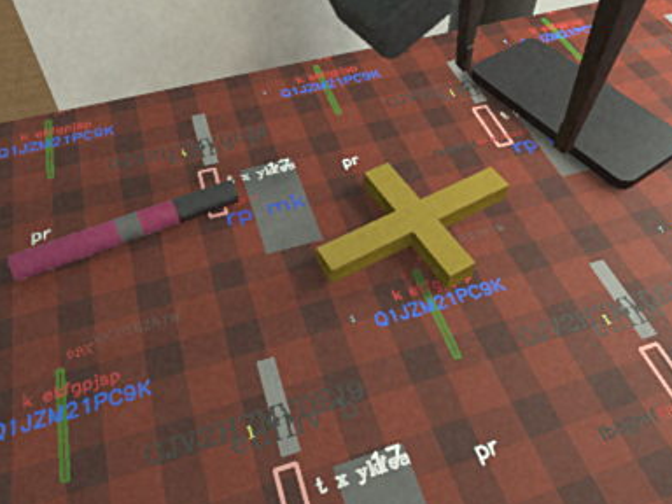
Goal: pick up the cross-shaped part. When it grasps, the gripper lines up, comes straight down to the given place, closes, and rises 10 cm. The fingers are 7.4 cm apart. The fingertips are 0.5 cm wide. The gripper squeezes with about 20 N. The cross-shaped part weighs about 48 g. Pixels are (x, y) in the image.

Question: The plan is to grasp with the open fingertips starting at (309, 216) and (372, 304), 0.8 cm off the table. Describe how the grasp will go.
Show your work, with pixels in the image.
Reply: Way in: clear.
The fingers overlap it by 0.6 cm from their tips.
Width at the pads: 1.8 cm
Once gripped, the pads press on it head-on.
Weight: about 48 g
Center of mass: (415, 222), 5.6 cm horizontally from the middle of where it's gripped
The pads can hold that.
Answer: It's held firmly, and lifts cleanly.
